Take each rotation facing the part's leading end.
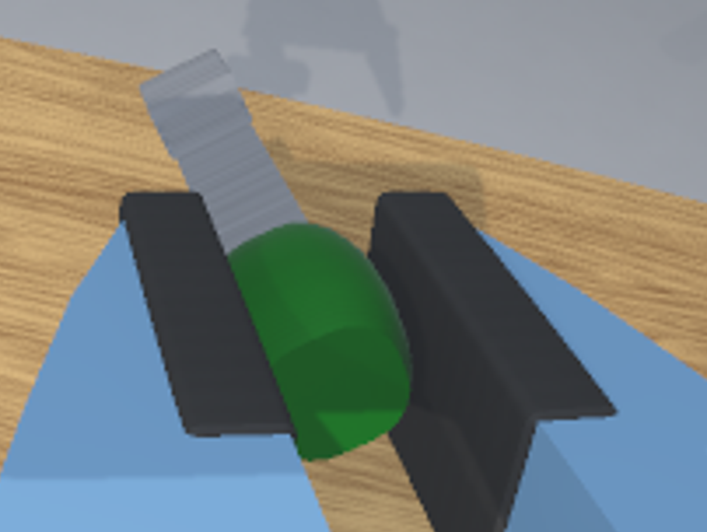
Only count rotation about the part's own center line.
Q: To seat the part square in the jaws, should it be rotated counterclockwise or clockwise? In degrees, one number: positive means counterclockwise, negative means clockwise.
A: +28
